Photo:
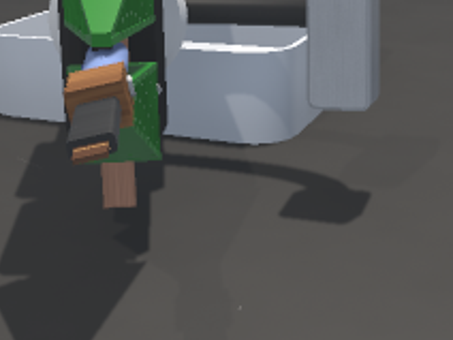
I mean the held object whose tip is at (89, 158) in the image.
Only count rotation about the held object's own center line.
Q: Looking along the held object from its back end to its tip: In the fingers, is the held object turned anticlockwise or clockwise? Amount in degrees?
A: Clockwise, 11°

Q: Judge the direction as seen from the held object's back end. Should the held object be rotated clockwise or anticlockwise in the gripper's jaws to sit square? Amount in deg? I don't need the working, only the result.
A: Anticlockwise, 11°

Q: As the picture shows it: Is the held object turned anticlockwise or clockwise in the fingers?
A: Anticlockwise
